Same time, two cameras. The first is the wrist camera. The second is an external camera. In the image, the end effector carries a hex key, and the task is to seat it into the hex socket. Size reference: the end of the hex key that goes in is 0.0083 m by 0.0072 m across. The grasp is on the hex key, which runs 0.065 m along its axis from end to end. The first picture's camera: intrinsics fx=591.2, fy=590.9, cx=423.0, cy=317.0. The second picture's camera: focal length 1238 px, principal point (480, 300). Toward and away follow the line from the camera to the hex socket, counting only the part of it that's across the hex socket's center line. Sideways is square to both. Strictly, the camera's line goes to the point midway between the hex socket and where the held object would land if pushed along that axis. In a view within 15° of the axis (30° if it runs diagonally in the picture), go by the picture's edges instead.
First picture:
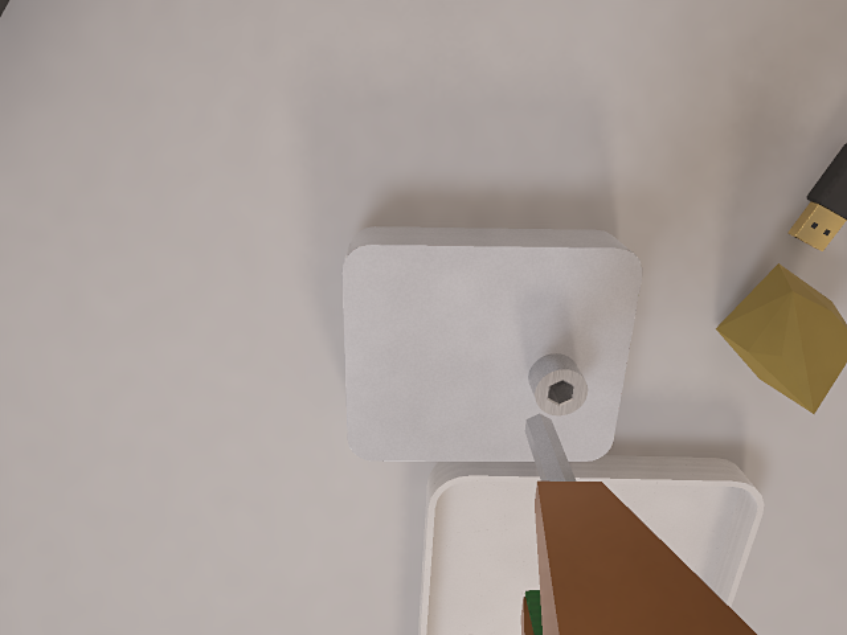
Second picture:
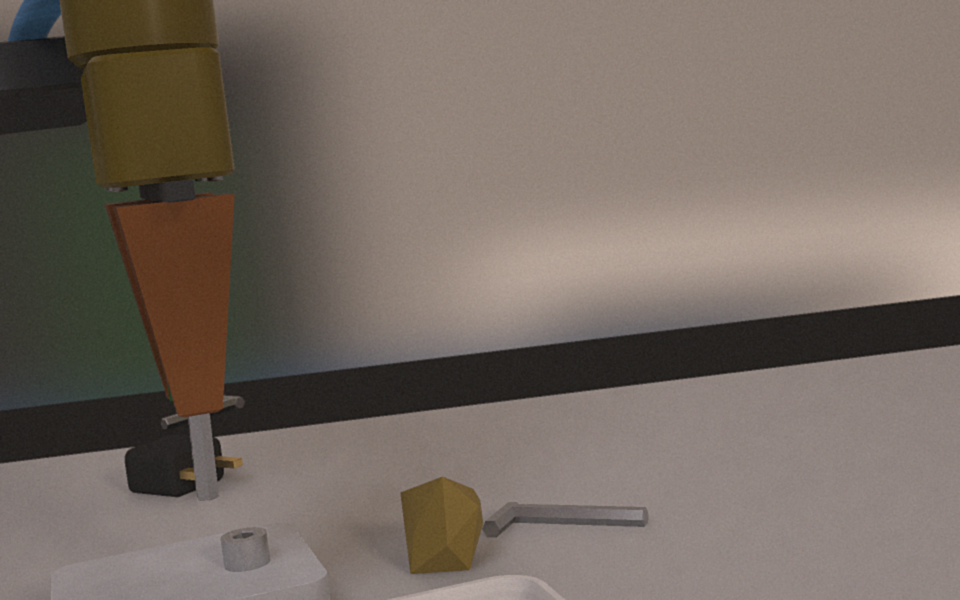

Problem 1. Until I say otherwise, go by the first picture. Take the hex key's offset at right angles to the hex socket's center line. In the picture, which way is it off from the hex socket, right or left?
left
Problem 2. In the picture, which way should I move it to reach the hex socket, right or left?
right
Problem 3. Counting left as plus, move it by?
-10 mm
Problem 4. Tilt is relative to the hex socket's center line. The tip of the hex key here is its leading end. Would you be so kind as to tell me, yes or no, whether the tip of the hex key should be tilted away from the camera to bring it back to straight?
Yes
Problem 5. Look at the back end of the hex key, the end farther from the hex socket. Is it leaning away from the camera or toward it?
Away
